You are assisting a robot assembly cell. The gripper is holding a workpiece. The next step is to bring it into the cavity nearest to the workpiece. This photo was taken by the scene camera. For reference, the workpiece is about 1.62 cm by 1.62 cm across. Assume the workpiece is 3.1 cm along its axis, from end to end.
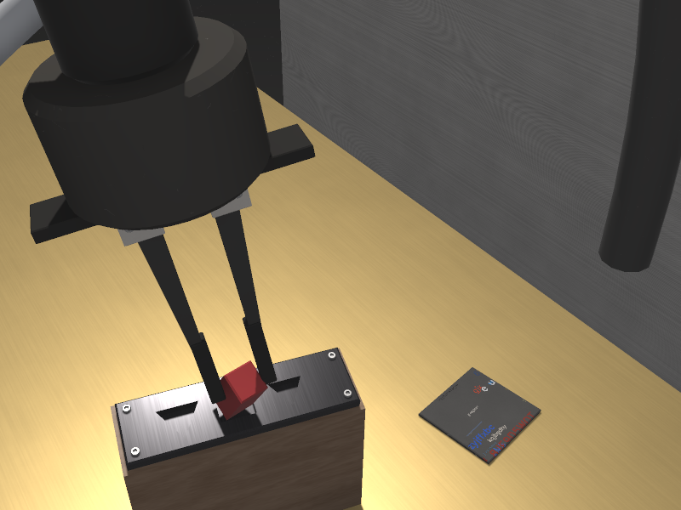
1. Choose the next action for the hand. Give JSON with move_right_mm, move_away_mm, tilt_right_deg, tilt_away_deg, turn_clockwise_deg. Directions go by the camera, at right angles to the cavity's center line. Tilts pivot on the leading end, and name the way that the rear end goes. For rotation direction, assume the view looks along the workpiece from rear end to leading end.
{"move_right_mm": 1.7, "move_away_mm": 0.2, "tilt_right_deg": -15, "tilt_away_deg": 16, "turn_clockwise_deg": 20}

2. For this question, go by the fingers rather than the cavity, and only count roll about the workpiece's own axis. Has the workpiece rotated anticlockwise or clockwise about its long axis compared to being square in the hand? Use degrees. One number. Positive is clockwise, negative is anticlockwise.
-14

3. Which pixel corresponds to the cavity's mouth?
(234, 402)

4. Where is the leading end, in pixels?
(230, 399)

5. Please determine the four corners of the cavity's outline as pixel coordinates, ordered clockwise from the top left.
(212, 391), (247, 382), (256, 412), (221, 422)

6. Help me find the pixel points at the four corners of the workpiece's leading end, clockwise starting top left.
(211, 394), (234, 381), (249, 404), (226, 418)

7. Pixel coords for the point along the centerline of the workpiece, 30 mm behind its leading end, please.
(245, 382)

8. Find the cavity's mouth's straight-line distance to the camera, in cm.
41.3 cm

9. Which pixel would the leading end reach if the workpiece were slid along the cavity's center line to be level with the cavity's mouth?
(231, 402)

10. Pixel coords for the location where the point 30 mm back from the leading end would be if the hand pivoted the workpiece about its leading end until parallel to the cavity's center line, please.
(229, 367)
